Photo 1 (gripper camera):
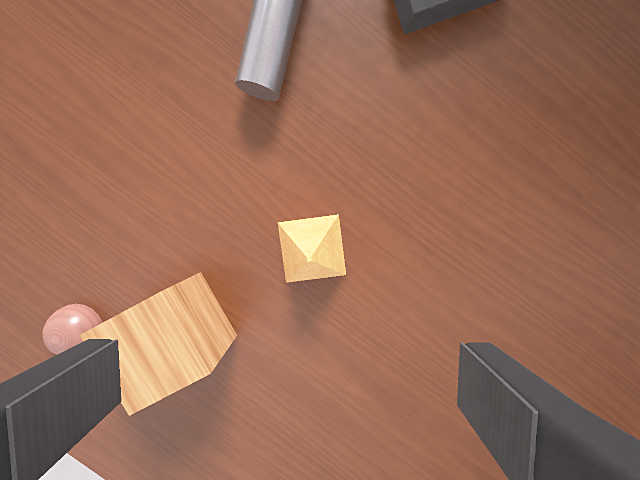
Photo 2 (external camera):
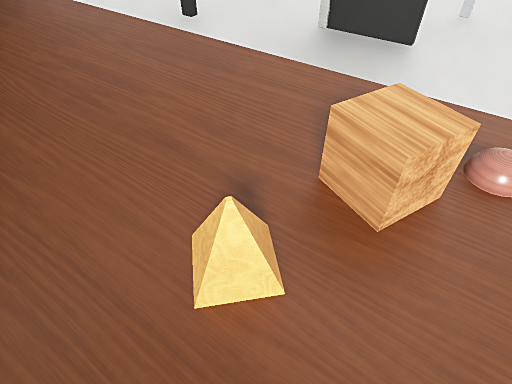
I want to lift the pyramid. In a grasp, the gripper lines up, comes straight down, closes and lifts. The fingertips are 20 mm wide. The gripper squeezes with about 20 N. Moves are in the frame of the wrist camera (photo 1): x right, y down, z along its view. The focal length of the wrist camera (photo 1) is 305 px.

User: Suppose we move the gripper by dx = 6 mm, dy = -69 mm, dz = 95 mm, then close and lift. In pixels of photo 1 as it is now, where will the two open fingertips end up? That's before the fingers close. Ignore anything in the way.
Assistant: (230, 192) and (397, 193)

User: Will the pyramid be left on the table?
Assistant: Yes.
